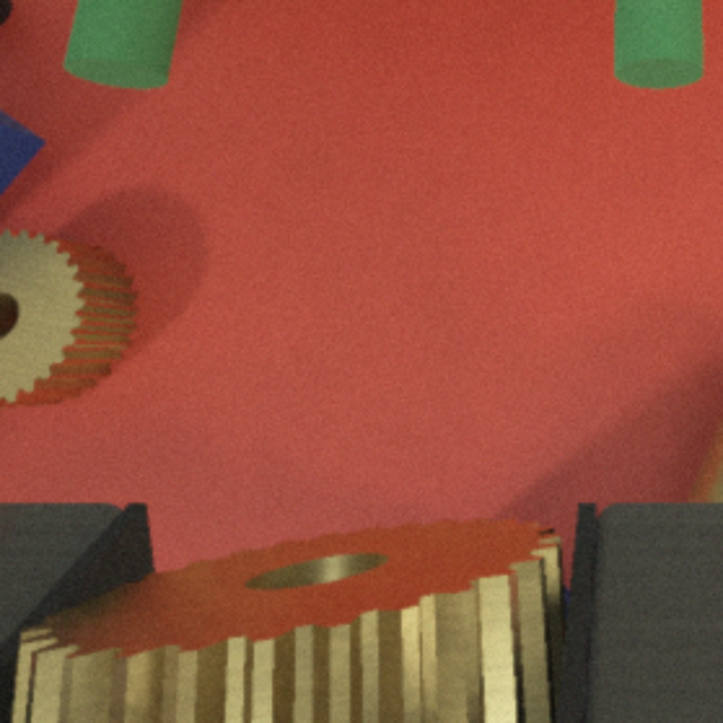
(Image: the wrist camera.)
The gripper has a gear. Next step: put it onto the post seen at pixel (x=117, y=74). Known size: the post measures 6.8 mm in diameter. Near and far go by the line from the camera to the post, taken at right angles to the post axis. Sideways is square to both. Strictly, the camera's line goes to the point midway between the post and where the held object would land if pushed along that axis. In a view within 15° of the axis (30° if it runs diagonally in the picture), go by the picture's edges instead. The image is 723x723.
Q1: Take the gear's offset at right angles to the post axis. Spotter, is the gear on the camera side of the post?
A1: Yes
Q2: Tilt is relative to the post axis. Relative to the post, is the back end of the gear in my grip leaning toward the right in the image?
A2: Yes
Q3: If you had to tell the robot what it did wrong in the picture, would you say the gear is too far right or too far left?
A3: I'd say it's too far right.
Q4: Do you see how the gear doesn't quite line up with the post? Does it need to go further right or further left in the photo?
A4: It needs to go further left.
